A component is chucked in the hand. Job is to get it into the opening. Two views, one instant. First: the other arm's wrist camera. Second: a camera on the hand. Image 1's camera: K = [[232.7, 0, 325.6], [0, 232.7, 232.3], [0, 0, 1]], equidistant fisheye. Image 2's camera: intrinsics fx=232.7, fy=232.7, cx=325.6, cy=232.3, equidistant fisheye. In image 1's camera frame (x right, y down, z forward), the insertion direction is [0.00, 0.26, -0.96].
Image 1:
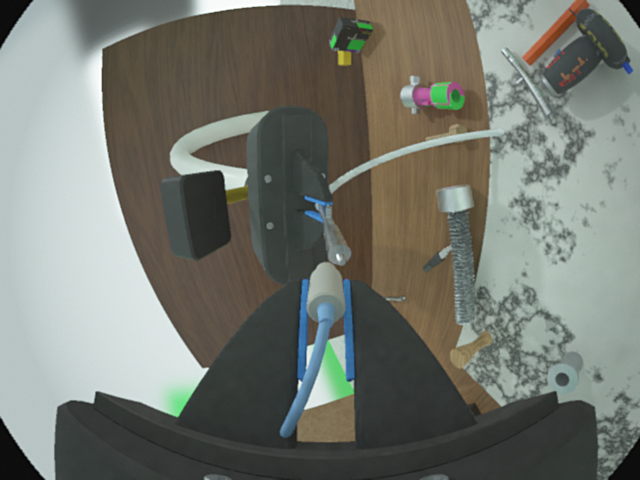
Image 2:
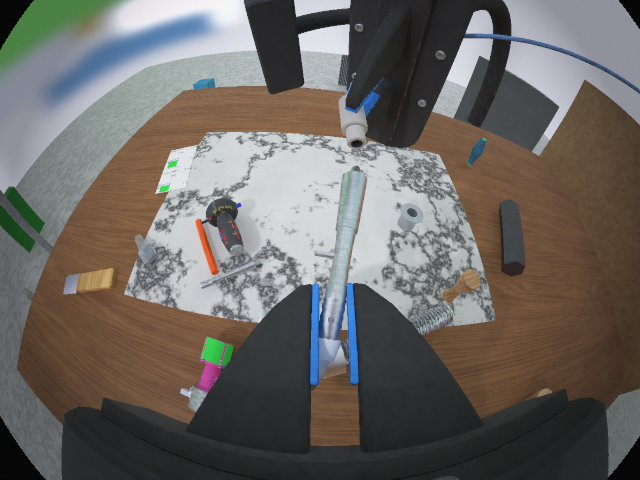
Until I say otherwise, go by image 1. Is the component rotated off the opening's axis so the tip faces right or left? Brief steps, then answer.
Tip at (342, 262)
50 mm back along its center line: (324, 211)
If it were straight, that would be at (336, 229)
The difference has a component of 10.5 px left
At about 1.74 px/mm, that's 10.5 / 1.74 = 6.0 mm
Its tail end leans asin(6.0 / 50) = 7° that way, so its tip points right
=> Right

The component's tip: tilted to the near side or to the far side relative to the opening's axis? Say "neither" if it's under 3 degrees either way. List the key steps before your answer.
Tip at (342, 262)
50 mm back along its center line: (324, 211)
If it were straight, that would be at (336, 229)
The difference has a component of 19.3 px to the near side
At about 1.7 px/mm, that's 19.3 / 1.7 = 11.4 mm
Its tail end leans asin(11.4 / 50) = 13° that way, so its tip points to the far side
=> Far side
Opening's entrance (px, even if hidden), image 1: (326, 271)
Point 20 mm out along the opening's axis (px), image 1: (326, 251)
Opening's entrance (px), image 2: (356, 143)
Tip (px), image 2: (356, 167)
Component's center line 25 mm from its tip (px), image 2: (347, 226)
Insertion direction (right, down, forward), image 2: [-0.04, -0.96, 0.28]
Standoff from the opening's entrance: 6.8 mm
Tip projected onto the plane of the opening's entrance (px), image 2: (354, 153)
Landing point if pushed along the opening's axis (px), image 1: (343, 270)
